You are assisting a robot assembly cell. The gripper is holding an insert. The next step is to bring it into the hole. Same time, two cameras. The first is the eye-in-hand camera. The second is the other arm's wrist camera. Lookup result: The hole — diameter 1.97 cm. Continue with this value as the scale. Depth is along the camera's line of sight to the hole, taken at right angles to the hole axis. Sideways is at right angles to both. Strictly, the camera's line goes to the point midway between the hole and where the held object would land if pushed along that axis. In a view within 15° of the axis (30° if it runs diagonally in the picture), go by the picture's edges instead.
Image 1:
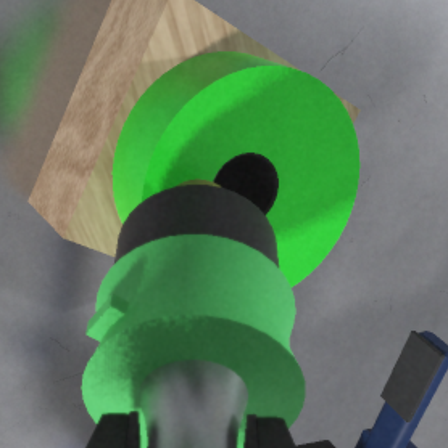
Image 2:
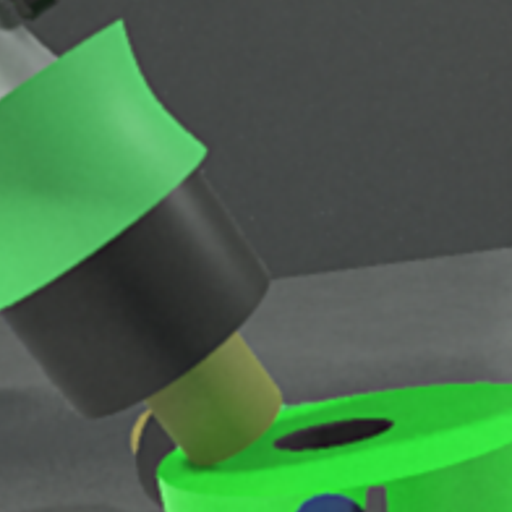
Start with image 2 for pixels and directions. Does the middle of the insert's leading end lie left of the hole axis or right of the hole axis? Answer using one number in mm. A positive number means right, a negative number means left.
-16.1
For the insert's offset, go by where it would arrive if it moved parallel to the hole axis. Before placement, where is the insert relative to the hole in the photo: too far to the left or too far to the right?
It's too far to the left.
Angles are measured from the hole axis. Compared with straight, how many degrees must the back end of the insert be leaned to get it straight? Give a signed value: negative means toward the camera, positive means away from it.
+15°
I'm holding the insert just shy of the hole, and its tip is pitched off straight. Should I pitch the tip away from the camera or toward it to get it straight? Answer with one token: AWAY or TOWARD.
TOWARD
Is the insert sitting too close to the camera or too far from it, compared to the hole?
Too close
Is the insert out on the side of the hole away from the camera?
No
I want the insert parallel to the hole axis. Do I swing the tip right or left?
Left
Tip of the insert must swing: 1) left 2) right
1
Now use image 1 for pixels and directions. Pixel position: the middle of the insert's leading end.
(198, 209)
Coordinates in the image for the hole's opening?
(244, 191)
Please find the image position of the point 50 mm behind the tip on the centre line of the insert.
(194, 341)
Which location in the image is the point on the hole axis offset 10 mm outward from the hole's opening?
(261, 202)
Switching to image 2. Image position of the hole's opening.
(333, 433)
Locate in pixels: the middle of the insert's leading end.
(236, 428)
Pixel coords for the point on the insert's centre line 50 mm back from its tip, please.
(60, 186)
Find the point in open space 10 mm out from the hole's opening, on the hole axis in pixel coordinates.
(322, 377)
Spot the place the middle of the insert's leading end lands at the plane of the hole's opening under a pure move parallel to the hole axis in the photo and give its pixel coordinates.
(241, 452)
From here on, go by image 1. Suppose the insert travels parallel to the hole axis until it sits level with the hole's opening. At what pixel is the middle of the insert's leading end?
(191, 204)
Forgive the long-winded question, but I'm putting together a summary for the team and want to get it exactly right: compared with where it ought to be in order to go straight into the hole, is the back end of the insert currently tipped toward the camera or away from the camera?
Toward
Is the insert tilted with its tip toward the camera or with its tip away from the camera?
It's tilted 10° with its tip away from the camera.
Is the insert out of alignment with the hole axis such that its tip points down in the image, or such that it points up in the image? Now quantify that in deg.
Up, 26 degrees
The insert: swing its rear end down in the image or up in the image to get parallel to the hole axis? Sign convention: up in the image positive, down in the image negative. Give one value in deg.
26
